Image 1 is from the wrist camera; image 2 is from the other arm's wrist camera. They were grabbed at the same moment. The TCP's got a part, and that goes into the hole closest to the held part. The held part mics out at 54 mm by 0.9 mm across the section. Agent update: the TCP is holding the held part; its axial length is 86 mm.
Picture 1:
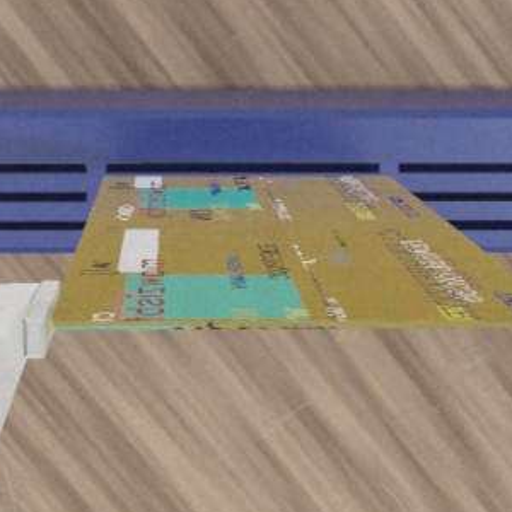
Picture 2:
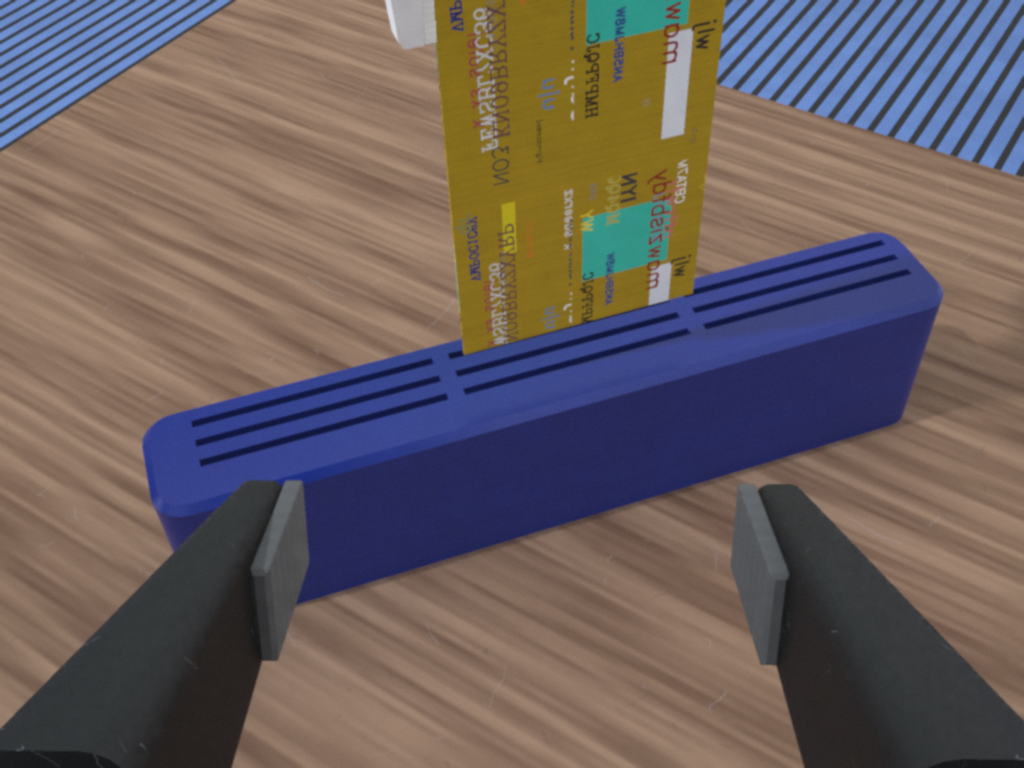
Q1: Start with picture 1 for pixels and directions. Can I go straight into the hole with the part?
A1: Yes. It's lined up and straight, so slide it straight in.
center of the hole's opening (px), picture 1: (242, 168)
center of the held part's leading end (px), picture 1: (246, 178)
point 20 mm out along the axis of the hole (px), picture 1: (249, 186)
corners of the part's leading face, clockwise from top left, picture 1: (111, 176), (381, 175), (381, 180), (111, 181)
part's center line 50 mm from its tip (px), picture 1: (274, 241)
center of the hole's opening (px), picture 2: (579, 360)
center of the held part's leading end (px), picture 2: (580, 322)
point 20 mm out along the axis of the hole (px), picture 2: (580, 295)
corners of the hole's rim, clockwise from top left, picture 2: (464, 388), (685, 328), (689, 334), (467, 394)
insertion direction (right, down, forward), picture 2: [0.02, 0.68, 0.73]
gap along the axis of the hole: 12.0 mm
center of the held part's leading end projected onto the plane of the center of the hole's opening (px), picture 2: (579, 360)
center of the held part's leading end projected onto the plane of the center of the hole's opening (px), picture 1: (242, 168)
